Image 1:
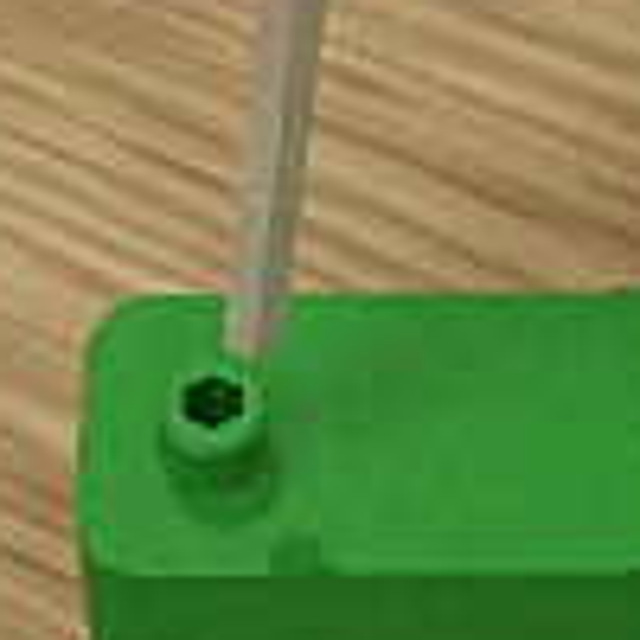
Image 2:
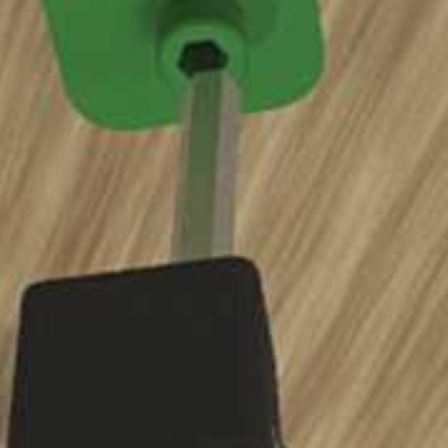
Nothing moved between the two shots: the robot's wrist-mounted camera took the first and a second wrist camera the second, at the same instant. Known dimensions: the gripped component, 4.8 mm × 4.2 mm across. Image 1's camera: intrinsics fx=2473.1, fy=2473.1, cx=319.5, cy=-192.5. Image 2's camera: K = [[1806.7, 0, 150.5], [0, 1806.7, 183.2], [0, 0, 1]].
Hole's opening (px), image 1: [212, 401]
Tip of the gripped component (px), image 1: [253, 336]
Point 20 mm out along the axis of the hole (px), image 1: [204, 235]
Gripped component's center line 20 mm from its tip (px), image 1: [275, 149]
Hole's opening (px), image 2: [202, 61]
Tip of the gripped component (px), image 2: [213, 90]
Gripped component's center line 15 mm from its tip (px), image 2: [206, 183]
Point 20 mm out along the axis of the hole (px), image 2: [206, 193]
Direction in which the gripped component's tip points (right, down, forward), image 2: [0.06, -0.53, 0.85]
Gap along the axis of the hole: 9.9 mm
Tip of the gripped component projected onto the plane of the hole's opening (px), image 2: [210, 29]
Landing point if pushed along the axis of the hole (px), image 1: [255, 416]
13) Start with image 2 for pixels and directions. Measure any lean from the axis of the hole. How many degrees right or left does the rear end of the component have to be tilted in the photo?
2.9° right.
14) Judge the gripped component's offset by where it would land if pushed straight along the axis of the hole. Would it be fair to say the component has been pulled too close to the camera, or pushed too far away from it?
pulled
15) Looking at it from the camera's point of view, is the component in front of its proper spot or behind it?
front
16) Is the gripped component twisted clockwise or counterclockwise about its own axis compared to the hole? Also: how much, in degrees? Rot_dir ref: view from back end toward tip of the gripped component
0.6° clockwise
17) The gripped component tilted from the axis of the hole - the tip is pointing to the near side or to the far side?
Far side
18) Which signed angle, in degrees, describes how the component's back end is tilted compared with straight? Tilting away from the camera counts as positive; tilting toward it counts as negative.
-4.9°
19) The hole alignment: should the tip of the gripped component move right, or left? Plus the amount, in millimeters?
0.8 mm left
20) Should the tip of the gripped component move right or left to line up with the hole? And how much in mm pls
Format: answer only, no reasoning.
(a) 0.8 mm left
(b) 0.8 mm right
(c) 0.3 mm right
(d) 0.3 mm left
a
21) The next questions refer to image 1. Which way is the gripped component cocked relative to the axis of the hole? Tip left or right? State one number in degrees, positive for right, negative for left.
-5.3
